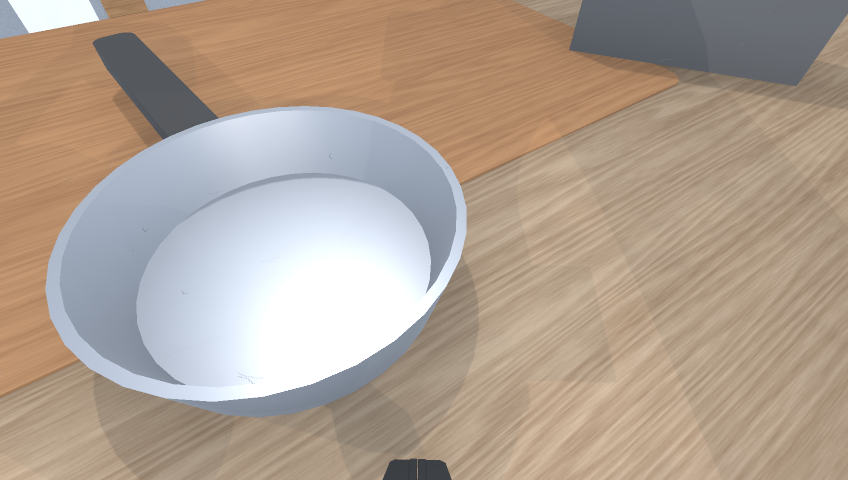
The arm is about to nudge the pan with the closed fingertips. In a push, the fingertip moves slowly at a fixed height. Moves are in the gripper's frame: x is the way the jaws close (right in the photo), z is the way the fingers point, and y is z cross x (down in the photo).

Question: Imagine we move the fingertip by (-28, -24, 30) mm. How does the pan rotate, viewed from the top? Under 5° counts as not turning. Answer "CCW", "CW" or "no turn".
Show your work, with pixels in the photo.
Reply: The push goes from (417, 467) to (336, 341).
In the photo, it goes mostly up.
The center of mass is at (271, 231). Projected to the push's height, it's at (275, 242).
The push's line passes through the center of mass.
Pushing up, through the center of mass, slides it with almost no turn.
Answer: no turn
